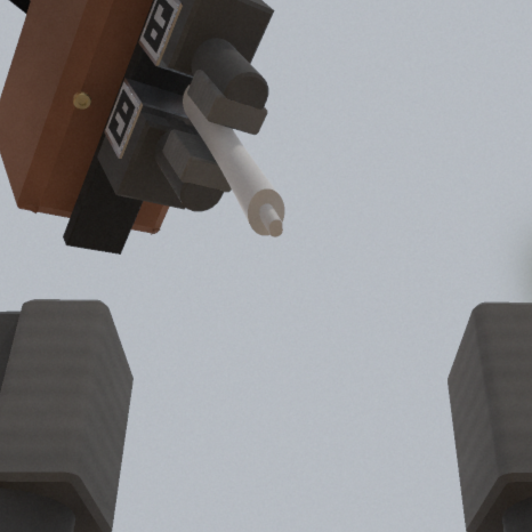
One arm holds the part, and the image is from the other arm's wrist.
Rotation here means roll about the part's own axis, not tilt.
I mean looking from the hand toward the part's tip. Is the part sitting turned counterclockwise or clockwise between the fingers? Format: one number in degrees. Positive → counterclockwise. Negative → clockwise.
-32
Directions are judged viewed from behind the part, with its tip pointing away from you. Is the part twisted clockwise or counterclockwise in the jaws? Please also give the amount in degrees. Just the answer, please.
32 deg clockwise
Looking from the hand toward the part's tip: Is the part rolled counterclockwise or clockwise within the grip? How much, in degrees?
32 deg clockwise
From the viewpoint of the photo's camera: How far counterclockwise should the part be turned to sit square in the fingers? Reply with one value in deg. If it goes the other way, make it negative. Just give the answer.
-32
